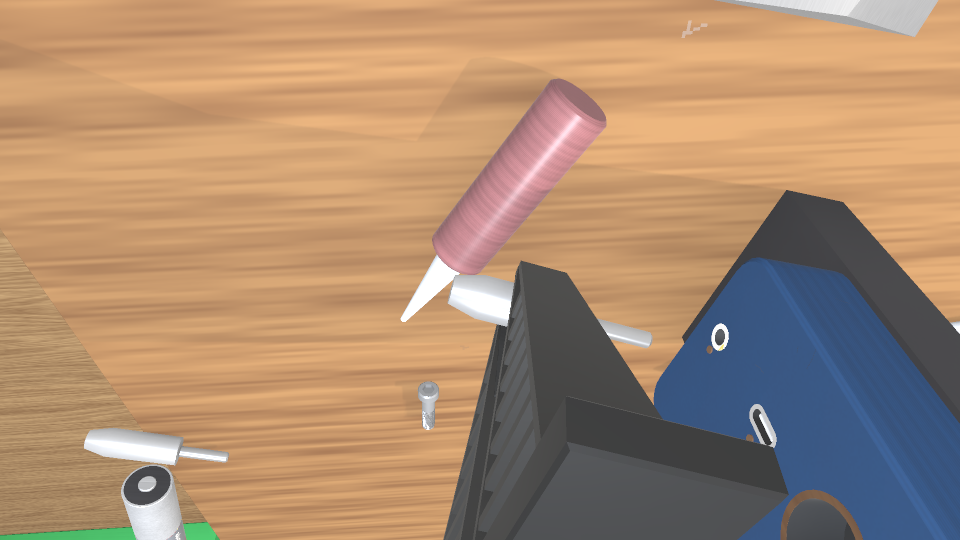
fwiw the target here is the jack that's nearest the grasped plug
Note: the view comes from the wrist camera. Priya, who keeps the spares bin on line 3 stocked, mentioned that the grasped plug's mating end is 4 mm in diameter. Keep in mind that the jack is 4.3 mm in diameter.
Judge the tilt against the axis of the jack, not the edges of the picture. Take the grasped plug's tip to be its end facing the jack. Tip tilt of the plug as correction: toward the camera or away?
As correction, the tip should be tilted 6° away from the camera.
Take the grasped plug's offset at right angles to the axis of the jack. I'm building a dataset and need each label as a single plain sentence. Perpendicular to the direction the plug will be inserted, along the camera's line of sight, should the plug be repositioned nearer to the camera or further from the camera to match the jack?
It should be repositioned further from the camera.
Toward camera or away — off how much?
3.7 mm toward the camera.
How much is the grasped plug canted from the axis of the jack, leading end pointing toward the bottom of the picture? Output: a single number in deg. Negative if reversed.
6
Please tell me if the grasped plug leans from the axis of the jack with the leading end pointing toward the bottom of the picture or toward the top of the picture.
down
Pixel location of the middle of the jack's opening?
(719, 337)
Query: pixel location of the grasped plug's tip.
(650, 340)
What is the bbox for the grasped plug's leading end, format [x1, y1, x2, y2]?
[647, 335, 652, 346]
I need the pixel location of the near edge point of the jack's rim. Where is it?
(725, 337)
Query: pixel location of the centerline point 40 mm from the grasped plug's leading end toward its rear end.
(490, 299)
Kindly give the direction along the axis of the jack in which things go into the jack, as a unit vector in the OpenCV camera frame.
[0.96, 0.16, 0.21]
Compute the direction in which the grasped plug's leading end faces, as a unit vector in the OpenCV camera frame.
[0.96, 0.25, 0.09]
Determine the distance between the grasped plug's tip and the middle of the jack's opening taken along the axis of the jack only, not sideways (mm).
21.3 mm
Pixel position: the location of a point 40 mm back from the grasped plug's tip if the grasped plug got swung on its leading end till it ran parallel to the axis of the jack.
(490, 318)
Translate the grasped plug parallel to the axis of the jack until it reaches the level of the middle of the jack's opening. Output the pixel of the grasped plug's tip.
(727, 351)
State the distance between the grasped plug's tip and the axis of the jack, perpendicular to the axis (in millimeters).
5.0 mm
